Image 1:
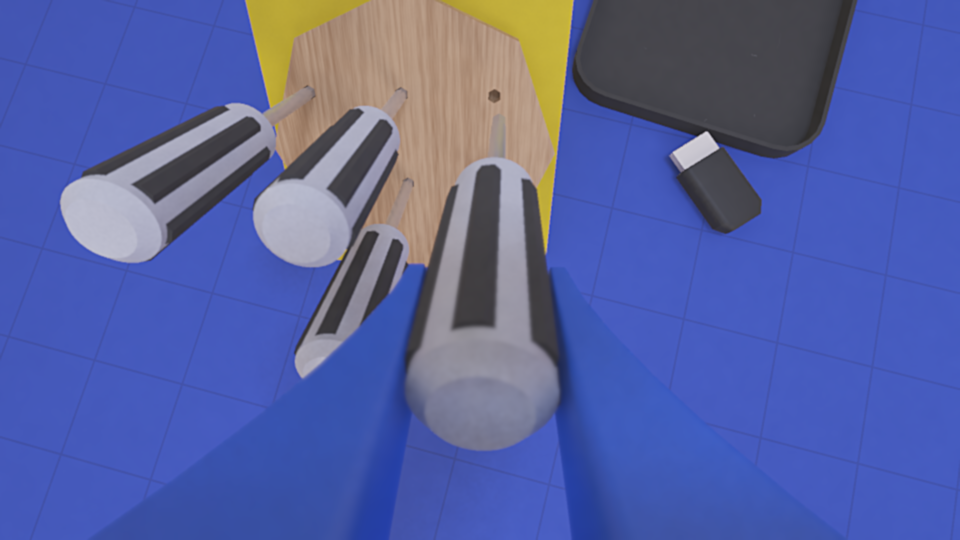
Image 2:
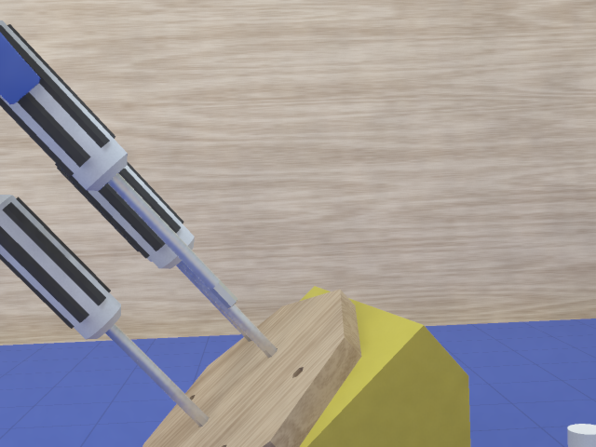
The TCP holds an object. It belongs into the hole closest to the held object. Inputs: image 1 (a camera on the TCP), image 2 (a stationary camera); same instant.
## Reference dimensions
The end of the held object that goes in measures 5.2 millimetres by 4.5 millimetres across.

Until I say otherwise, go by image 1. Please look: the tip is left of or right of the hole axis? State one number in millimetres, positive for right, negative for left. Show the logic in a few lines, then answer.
Tip at [499, 120], hole at [494, 96]
Gap along the axis ≈ 37.2 mm
Pushed straight in, it lands at [498, 96]
Its miss has a component of 4.0 px right
Scale that way ≈ 2.34 px/mm
Offset = 4.0 / 2.34 = 1.7 mm
Answer: 1.7

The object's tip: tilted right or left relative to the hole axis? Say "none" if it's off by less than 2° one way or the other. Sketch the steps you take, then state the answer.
Tip at [499, 120]
50 mm back along its center line: [495, 171]
If it were straight, that would be at [500, 171]
The difference has a component of 4.7 px left
At about 3.73 px/mm, that's 4.7 / 3.73 = 1.3 mm
Its back end leans asin(1.3 / 50) = 1° that way, so its tip points right
Answer: none

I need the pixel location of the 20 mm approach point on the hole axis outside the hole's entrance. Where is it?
[494, 108]

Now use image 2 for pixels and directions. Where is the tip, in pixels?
[233, 304]

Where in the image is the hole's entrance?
[297, 372]

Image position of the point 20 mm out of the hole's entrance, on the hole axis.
[263, 335]

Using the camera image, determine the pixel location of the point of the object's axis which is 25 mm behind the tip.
[187, 255]

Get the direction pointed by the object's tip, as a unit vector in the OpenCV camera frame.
[0.66, 0.73, 0.18]

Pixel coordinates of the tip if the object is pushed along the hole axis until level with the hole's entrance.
[299, 373]

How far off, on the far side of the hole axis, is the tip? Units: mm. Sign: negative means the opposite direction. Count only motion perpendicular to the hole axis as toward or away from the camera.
-1.7

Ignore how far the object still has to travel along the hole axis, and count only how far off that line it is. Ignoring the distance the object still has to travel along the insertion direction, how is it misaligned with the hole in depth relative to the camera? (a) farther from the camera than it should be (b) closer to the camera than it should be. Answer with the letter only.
b
